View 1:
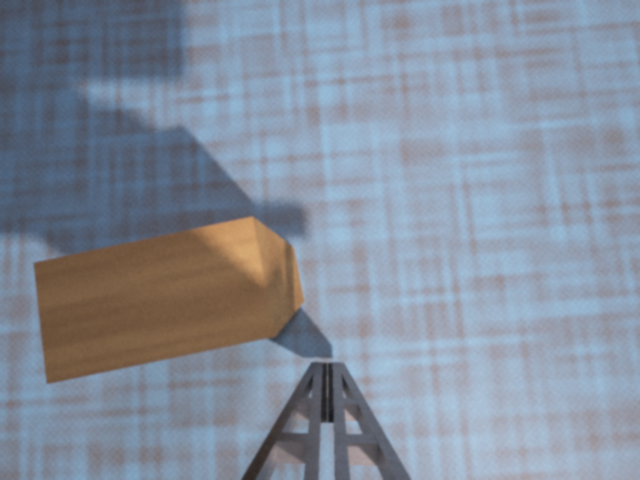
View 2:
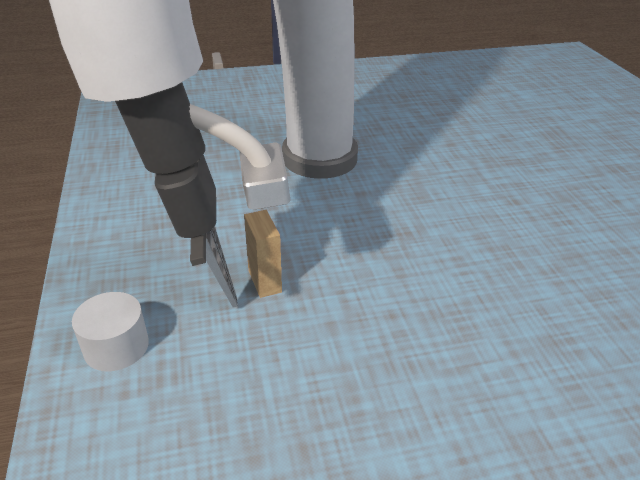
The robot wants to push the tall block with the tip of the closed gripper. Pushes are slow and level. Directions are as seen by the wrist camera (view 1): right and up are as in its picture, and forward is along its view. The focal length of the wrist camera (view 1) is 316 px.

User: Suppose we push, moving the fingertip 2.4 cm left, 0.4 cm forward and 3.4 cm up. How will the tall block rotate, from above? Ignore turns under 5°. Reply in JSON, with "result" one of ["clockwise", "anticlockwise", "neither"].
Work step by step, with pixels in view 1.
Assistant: The push goes from (327, 367) to (258, 267).
In view 1, it goes mostly up.
The center of mass is at (218, 288). Projected to the push's height, it's at (244, 285).
The push's line passes right of the center of mass.
Pushing up, right of the center of mass, turns it counterclockwise.
Answer: {"result": "anticlockwise"}
